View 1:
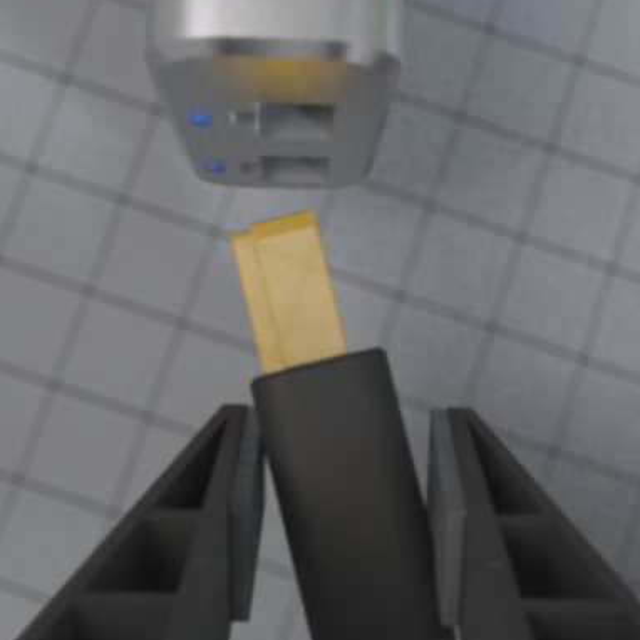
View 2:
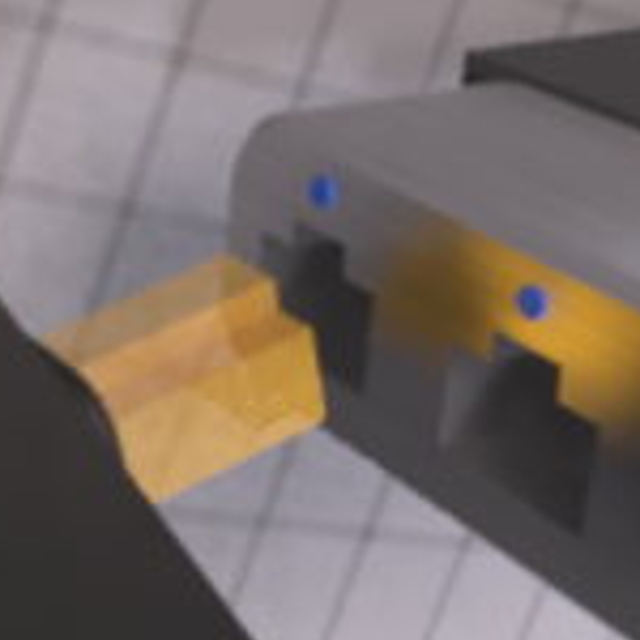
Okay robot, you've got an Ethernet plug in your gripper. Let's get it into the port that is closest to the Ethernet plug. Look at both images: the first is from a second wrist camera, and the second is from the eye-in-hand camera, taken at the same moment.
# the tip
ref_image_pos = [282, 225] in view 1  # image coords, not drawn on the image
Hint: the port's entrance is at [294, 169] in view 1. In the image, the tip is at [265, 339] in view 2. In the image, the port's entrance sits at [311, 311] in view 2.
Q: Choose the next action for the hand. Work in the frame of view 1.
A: Tilt the Ethernet plug's back end 15.1° left, pivoting on its tip. Turn it 2.3° clockwise, as seen from its back end. Move the Ethernet plug 1.1 mm right and 4.4 mm away from the camera. Then push it straight in.

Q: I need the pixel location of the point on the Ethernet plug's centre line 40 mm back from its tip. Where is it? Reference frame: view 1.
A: [376, 603]

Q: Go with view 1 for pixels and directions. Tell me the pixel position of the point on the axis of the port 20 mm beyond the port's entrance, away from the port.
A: [290, 352]

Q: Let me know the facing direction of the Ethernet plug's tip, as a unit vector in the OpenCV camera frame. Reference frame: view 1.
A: [-0.24, -0.97, 0.09]

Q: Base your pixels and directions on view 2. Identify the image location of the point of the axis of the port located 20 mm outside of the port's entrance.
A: [51, 361]

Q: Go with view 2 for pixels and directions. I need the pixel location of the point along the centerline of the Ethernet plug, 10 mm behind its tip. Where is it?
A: [132, 402]

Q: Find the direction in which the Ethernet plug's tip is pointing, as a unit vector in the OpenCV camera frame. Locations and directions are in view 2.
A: [0.88, -0.37, 0.29]

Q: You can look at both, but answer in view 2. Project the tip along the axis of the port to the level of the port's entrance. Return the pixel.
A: [353, 321]

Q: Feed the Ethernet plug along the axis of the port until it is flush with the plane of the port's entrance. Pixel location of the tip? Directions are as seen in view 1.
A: [284, 160]
